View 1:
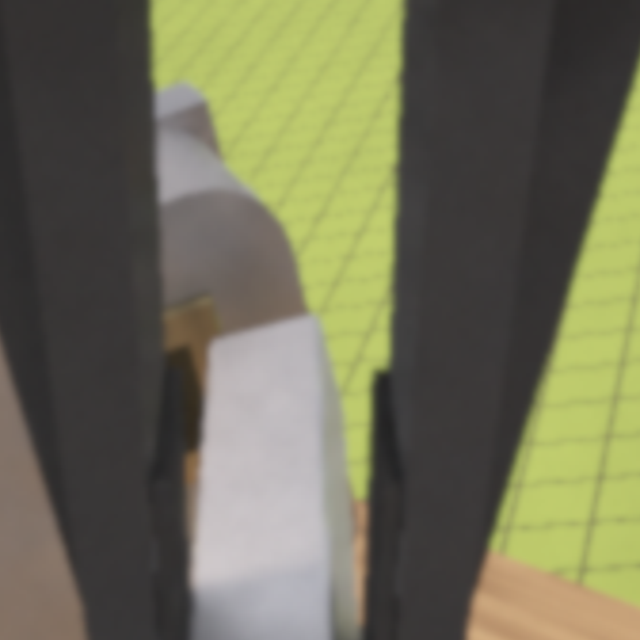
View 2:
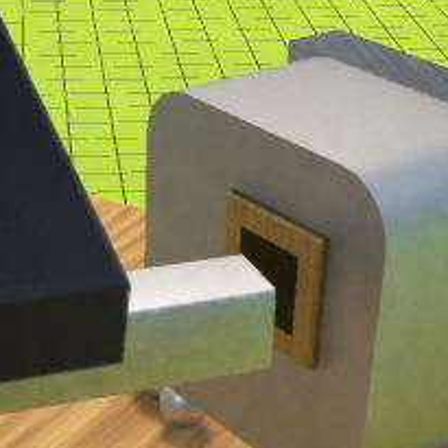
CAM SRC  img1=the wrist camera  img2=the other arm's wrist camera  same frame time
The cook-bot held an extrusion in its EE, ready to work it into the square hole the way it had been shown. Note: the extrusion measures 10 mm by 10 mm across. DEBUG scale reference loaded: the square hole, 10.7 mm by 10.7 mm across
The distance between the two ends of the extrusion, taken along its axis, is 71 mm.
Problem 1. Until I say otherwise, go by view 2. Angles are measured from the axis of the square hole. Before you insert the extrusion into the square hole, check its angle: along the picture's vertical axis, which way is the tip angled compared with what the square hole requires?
Down
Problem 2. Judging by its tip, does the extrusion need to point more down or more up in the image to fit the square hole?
up
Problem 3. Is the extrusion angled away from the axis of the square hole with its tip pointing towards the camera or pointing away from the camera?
Towards
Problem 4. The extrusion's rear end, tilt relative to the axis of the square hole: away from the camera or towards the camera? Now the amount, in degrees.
Away, 13.8°
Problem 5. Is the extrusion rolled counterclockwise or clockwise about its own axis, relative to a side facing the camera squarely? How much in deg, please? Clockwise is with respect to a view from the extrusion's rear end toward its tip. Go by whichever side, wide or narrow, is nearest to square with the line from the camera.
Clockwise, 29.3°
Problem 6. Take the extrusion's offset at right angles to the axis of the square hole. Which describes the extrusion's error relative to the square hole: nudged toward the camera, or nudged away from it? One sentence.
It's nudged toward the camera.
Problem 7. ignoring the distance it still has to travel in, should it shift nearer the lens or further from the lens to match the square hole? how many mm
further from the lens, 11 mm
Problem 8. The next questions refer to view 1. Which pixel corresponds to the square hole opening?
[152, 413]
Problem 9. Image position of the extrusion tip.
[277, 379]
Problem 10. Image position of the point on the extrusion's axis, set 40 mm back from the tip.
[278, 627]
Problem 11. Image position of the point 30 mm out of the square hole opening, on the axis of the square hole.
[233, 549]
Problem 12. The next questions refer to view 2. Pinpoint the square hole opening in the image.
[266, 281]
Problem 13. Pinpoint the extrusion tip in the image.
[255, 311]
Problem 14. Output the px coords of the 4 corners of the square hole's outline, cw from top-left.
[240, 225], [298, 257], [292, 336], [236, 303]
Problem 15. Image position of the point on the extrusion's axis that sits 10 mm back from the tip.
[171, 324]
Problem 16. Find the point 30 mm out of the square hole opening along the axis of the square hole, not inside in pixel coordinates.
[61, 350]
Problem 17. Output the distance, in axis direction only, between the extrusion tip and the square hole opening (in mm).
11 mm
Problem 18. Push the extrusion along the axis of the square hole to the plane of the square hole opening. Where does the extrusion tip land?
[328, 285]
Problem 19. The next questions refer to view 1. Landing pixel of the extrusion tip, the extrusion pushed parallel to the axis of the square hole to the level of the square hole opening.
[245, 338]
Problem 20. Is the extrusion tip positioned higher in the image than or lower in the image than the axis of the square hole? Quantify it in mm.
Higher, 6 mm
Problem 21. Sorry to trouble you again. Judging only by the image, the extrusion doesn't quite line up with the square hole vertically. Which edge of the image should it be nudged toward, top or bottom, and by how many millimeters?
Bottom, 6 mm
